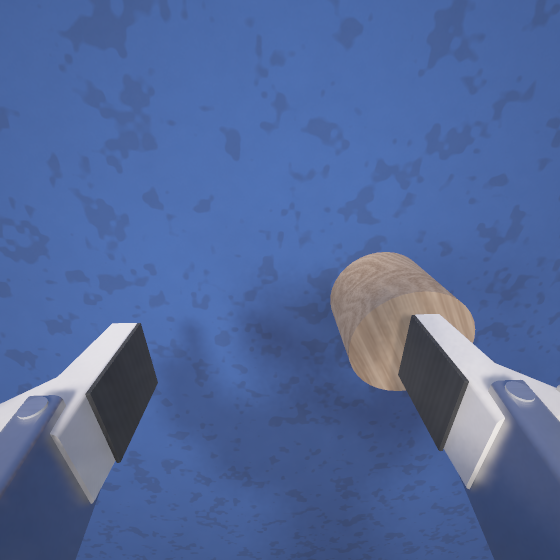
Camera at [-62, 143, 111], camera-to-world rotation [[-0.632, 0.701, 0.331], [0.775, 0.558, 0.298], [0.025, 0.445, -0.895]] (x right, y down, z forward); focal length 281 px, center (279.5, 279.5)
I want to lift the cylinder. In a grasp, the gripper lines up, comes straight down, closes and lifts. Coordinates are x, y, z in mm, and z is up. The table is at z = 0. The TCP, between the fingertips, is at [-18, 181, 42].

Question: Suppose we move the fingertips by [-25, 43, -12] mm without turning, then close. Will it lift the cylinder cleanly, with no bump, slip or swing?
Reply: Yes

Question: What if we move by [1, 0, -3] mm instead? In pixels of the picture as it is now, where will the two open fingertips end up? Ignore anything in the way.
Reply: [151, 351] and [397, 343]

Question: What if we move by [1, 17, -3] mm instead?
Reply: [197, 372] and [428, 365]

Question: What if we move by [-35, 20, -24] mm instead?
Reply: [271, 276] and [486, 270]
